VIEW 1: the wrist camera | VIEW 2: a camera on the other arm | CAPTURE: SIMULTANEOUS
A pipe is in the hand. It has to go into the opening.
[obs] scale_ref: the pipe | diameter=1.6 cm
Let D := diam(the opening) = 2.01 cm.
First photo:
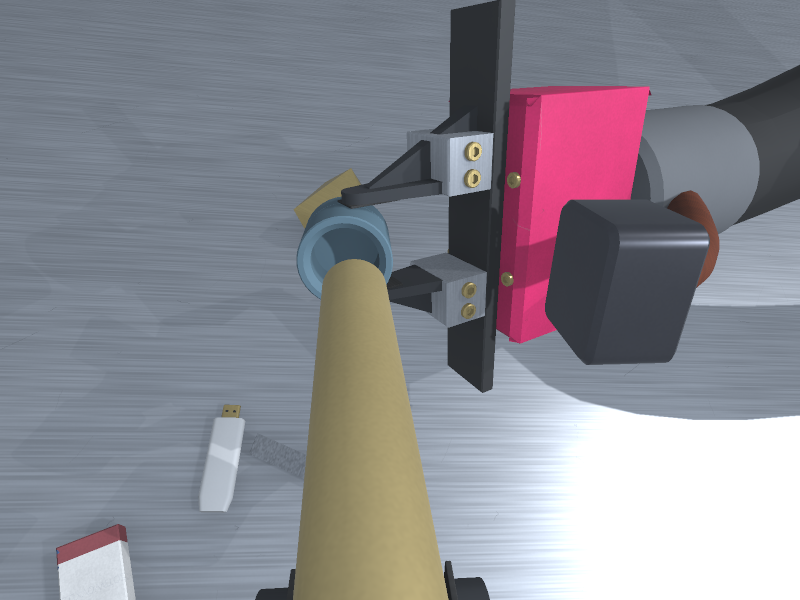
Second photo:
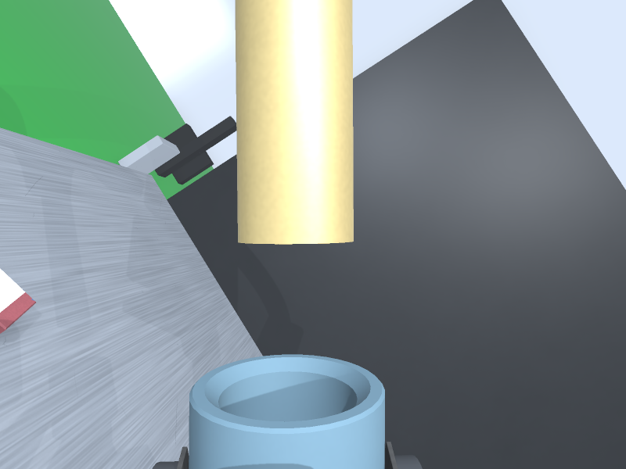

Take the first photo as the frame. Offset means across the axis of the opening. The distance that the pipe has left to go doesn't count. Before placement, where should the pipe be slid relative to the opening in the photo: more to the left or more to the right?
It should be slid more to the left.

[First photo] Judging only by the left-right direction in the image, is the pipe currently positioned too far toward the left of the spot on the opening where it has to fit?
No

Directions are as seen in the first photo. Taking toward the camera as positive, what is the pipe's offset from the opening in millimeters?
1.4 mm

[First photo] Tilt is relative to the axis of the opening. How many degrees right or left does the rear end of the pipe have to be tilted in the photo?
2° left.

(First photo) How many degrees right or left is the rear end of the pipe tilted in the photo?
2° right.

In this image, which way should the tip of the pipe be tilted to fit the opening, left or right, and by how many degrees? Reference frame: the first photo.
Right, 2 degrees
